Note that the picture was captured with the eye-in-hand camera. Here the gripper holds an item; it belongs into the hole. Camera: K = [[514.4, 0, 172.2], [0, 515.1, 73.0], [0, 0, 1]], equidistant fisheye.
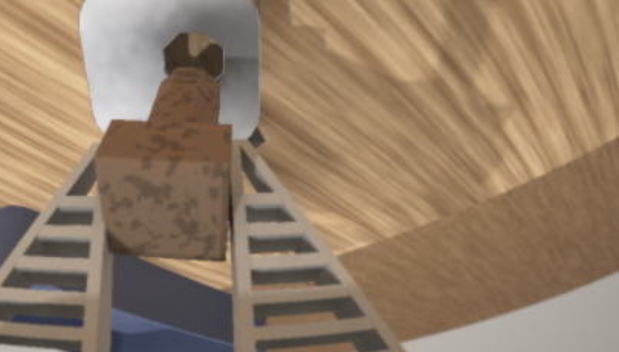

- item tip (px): (190, 94)
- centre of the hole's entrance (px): (193, 60)
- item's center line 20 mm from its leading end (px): (179, 141)
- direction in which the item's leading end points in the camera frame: [0.13, -0.41, 0.90]
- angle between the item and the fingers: 28.2 degrees
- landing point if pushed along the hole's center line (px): (192, 82)
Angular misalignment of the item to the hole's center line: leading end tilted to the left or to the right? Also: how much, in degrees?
0.9 degrees right
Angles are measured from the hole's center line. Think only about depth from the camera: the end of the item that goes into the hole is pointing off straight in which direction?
Away from the camera
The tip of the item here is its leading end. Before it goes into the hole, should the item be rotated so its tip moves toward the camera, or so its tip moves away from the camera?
It should be rotated so its tip moves toward the camera.
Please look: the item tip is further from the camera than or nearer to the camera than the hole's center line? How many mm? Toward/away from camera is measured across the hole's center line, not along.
6 mm further
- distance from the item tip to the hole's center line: 6 mm
